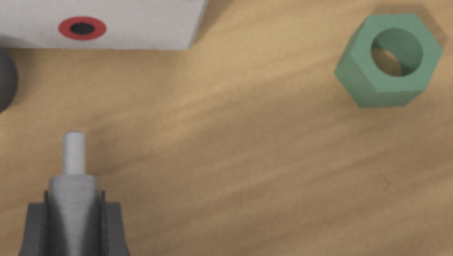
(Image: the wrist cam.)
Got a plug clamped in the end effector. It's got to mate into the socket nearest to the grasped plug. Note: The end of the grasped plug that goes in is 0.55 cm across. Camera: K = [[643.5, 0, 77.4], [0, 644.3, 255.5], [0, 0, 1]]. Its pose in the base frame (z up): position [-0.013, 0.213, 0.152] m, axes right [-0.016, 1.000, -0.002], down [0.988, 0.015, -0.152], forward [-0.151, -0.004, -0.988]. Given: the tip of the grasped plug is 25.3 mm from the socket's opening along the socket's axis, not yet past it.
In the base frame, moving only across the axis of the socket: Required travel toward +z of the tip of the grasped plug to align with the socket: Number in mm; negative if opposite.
-0.7
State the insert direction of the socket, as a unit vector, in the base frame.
[-1.00, 0.00, 0.00]
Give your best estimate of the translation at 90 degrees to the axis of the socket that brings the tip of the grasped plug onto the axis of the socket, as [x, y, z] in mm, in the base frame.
[0.0, 1.4, -0.7]
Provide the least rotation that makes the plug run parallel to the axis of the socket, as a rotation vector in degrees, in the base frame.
[0, 0, -1]
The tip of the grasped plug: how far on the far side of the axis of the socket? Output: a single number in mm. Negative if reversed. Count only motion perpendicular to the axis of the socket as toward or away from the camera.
-0.7
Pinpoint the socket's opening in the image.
[82, 28]
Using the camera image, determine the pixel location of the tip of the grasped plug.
[74, 133]
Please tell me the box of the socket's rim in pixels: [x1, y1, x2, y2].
[69, 22, 95, 35]
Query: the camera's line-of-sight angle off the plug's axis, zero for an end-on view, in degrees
71°
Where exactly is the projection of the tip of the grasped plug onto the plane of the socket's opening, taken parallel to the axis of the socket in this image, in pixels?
[76, 27]
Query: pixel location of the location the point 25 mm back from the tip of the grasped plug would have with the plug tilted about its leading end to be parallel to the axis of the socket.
[72, 243]
